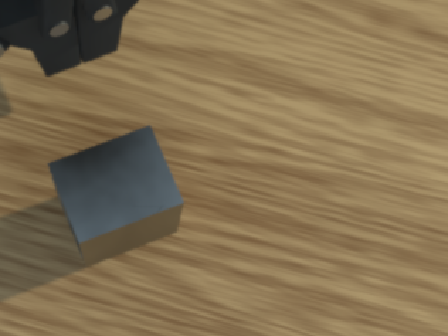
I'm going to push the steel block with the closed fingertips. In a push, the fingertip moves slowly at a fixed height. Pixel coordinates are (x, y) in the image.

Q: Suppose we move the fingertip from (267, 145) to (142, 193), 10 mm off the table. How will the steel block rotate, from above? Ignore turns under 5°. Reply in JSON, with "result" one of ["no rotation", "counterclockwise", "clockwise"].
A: {"result": "no rotation"}
